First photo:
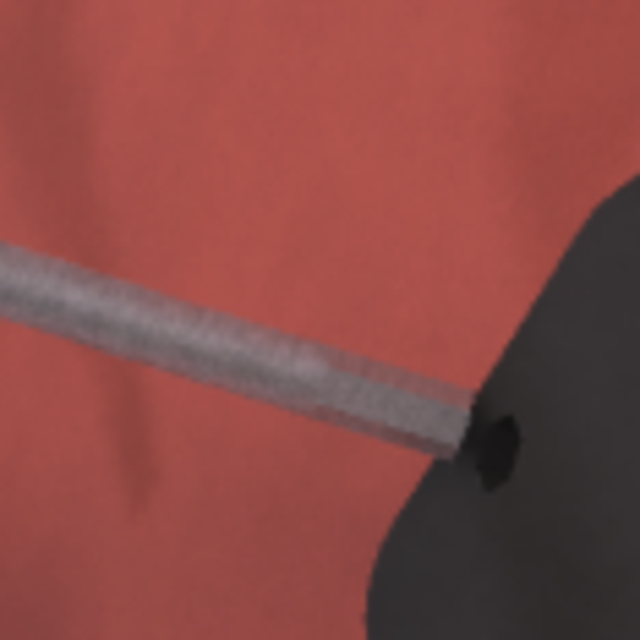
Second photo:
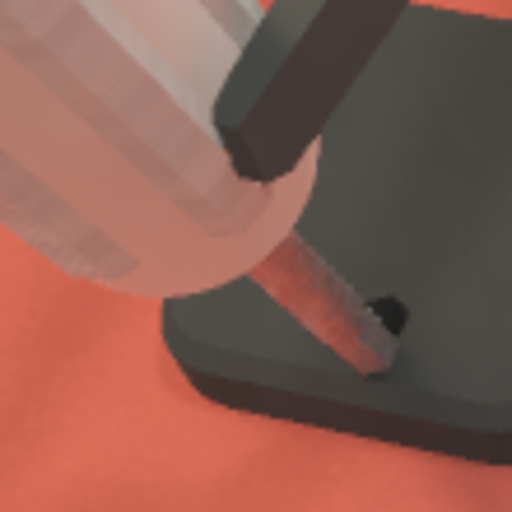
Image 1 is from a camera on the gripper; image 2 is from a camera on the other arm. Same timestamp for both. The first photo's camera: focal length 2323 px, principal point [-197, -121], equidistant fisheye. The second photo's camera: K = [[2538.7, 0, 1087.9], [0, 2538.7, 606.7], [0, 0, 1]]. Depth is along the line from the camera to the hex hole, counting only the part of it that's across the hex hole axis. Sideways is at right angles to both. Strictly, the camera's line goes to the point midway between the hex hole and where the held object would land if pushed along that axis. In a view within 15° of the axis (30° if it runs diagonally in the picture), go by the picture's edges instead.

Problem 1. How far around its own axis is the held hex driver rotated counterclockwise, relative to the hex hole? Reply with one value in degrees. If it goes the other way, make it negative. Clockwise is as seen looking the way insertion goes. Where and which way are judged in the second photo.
-0.4
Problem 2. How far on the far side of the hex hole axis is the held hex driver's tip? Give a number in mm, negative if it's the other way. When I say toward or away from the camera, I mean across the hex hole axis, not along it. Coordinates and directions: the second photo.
-3.4
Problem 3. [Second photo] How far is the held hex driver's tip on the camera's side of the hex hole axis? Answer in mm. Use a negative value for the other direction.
3.4
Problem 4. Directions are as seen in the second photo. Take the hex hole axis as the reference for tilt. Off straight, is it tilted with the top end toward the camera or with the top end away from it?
Top toward
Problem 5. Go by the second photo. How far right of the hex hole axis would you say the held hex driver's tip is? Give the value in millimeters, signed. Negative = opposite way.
-1.8
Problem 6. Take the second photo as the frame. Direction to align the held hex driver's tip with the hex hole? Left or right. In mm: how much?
1.8 mm right
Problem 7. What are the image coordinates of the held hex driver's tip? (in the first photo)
[466, 427]
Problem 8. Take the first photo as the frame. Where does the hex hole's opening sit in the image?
[498, 453]
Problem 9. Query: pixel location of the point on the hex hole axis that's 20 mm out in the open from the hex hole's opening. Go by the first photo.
[220, 380]
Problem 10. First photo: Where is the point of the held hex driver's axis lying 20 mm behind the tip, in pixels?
[175, 336]
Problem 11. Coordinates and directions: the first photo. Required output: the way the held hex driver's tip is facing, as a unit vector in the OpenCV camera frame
[0.93, 0.29, -0.22]
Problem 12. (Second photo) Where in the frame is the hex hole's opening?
[380, 319]
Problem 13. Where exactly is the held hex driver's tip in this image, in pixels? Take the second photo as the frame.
[372, 349]
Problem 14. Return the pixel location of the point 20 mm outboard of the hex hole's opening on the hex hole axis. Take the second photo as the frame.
[302, 168]
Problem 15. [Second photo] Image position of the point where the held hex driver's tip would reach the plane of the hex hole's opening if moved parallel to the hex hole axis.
[375, 355]
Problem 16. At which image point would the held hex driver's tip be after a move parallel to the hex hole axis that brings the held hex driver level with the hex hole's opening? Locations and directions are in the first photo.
[476, 429]
